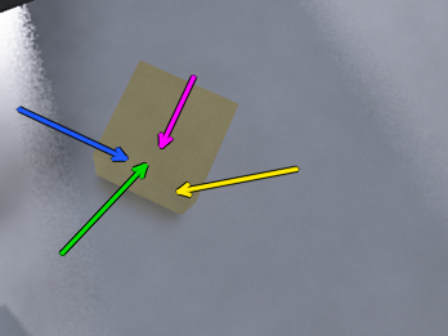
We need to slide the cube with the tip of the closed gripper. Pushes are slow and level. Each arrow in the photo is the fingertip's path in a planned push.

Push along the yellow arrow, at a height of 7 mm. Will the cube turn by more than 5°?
Yes.
